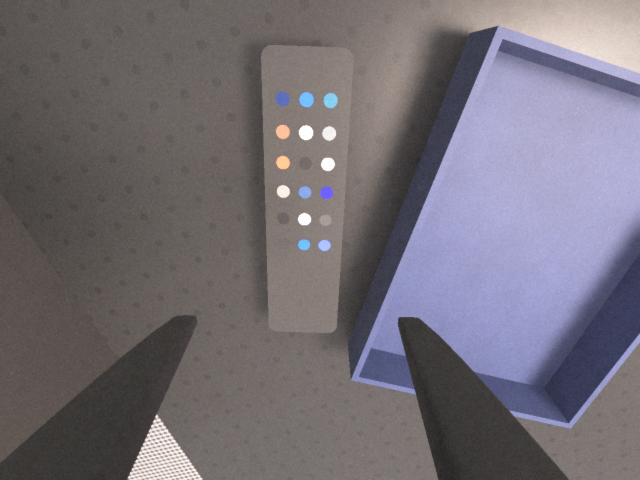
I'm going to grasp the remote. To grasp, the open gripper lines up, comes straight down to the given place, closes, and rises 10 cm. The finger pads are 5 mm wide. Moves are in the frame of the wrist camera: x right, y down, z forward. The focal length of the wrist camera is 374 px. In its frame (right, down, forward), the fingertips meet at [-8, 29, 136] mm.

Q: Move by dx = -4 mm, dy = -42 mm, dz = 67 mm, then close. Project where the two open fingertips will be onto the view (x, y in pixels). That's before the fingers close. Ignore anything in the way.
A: [231, 215] and [365, 216]

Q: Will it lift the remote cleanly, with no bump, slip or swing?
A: No.

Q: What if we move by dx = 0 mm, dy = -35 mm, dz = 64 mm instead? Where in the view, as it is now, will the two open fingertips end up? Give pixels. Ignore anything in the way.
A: [236, 229] and [373, 229]

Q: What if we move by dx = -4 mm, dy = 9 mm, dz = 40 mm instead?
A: [216, 319] and [371, 320]

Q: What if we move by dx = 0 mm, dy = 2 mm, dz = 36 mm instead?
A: [222, 307] and [381, 309]

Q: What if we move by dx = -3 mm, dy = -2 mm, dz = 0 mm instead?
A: [190, 314] and [390, 316]
